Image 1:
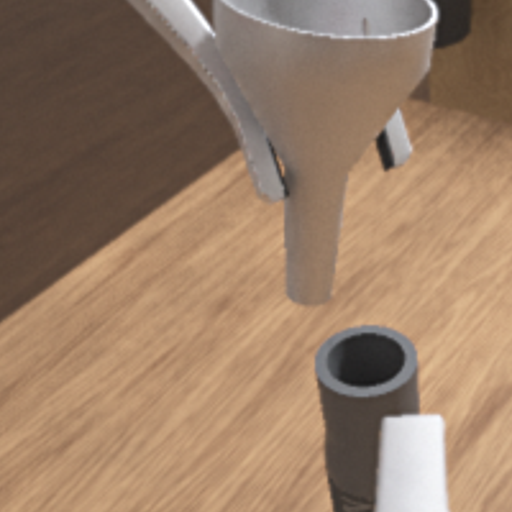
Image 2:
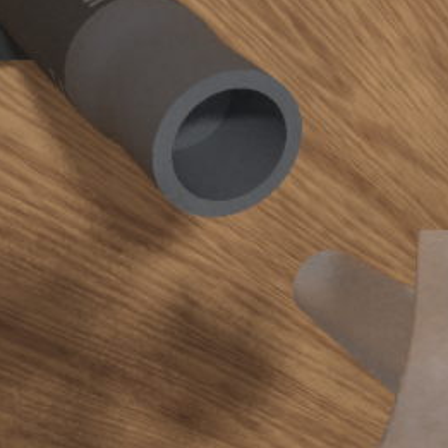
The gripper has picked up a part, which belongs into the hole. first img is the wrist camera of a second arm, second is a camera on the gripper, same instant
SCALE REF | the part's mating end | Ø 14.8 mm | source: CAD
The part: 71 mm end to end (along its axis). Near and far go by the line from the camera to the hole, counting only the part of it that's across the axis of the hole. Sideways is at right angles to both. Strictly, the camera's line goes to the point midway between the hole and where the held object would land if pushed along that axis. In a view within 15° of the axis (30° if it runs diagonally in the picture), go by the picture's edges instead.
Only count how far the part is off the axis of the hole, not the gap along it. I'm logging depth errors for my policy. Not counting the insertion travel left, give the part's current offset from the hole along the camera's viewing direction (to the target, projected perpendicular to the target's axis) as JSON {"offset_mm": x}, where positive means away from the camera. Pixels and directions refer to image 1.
{"offset_mm": -4.3}
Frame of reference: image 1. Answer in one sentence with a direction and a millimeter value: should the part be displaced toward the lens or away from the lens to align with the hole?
It should be displaced 4.3 mm away from the lens.
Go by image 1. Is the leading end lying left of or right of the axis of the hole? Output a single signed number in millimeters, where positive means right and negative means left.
-13.0
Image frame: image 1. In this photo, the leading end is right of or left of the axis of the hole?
left
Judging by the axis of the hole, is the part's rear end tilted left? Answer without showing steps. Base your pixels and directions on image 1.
no
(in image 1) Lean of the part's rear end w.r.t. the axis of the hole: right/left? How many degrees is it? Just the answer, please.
10° right
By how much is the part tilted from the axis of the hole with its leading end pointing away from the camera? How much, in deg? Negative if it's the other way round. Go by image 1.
-3
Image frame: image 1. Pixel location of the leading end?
x=308, y=292
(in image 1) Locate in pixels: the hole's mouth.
x=366, y=359
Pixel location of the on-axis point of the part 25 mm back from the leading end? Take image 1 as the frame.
x=314, y=205
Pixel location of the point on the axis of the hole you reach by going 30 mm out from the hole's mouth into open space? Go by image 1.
x=357, y=275
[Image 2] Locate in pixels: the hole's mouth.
x=231, y=145
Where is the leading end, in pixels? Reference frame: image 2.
x=324, y=282
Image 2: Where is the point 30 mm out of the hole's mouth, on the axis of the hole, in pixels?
x=315, y=218
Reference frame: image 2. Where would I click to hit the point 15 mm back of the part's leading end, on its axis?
x=372, y=316
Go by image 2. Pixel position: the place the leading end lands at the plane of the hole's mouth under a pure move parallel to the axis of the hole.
x=244, y=205
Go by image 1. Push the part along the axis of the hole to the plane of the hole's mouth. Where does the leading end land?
x=321, y=375
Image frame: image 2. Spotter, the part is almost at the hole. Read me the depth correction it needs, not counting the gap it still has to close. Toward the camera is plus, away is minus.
+12.0 mm
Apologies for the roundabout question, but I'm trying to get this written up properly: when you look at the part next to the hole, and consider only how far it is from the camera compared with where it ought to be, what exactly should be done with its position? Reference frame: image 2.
Move it closer to the camera
